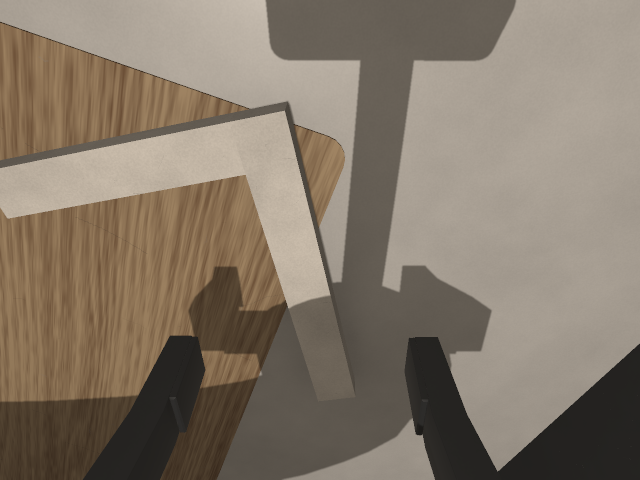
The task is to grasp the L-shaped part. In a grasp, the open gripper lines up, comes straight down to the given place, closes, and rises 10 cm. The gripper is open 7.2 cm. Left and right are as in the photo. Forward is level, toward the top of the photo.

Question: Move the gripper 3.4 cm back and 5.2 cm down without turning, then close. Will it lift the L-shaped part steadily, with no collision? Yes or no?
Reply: Yes
